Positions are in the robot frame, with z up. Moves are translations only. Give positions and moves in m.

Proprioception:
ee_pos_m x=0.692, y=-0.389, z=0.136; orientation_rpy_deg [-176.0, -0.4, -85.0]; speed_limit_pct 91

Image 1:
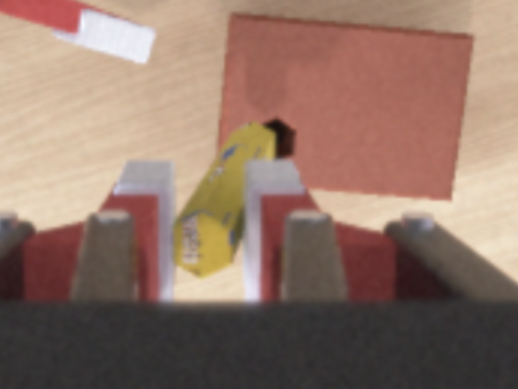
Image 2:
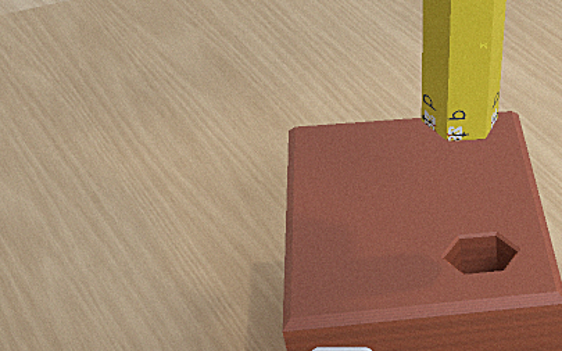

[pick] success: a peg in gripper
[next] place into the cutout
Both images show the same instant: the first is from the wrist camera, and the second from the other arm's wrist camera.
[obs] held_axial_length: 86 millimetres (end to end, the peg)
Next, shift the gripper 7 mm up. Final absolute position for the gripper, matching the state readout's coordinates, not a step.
x=0.692, y=-0.389, z=0.143
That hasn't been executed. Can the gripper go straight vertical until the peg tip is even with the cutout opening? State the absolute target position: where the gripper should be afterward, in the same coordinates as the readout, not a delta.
x=0.692, y=-0.389, z=0.106
